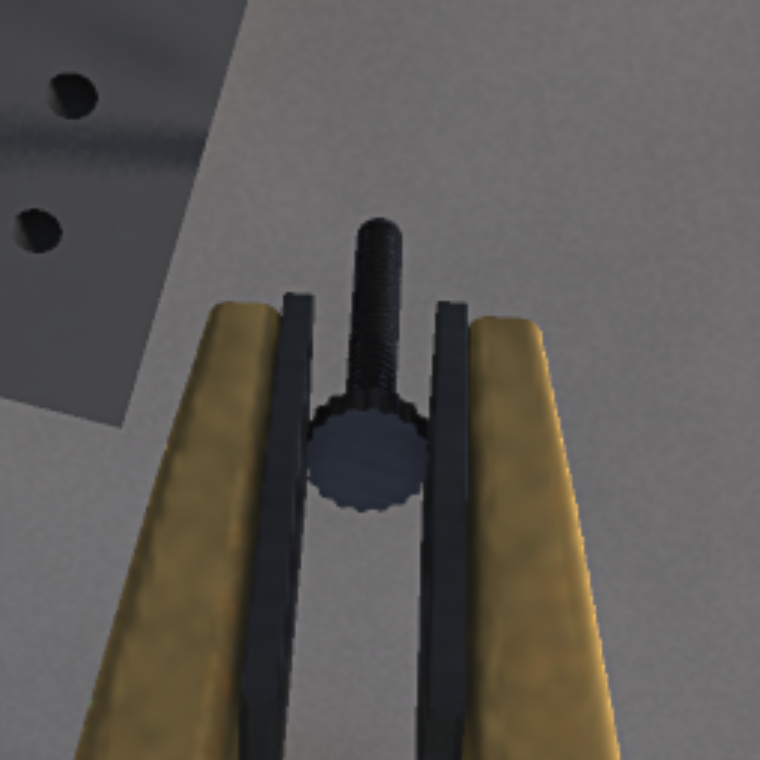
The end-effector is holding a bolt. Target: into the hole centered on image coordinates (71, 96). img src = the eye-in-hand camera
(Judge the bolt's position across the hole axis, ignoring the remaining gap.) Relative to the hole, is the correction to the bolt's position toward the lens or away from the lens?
Toward the lens
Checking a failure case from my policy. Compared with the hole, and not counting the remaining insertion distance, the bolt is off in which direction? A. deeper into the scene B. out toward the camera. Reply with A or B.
A
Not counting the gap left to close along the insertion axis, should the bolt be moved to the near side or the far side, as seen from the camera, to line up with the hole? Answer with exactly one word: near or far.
near
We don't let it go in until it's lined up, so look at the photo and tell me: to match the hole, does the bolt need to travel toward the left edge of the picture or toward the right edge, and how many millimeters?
Toward the left edge, 21 mm
